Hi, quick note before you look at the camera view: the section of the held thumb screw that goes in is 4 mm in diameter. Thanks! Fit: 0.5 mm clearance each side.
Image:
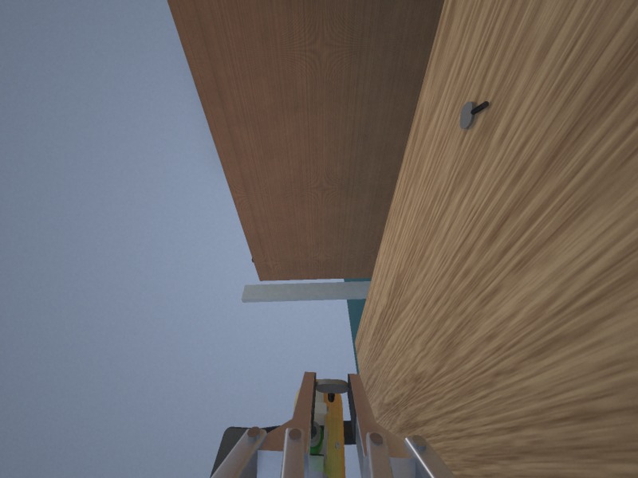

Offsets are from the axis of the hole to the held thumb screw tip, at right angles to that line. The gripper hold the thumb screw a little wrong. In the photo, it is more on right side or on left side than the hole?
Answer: Right side

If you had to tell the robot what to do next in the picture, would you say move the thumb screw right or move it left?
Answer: I'd say move it left.

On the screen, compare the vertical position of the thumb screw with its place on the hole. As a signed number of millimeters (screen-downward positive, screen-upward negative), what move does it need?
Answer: +13 mm
